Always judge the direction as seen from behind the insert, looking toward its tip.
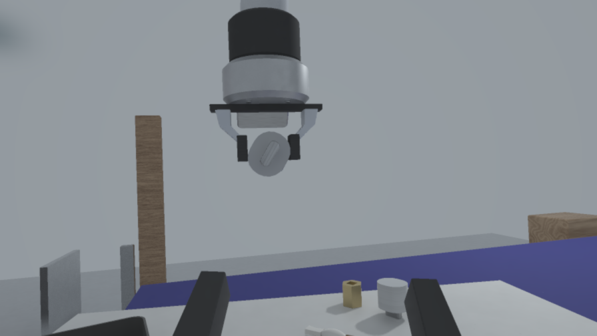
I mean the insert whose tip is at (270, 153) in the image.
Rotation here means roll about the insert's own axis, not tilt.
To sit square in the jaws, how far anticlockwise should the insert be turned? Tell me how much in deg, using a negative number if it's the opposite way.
-31
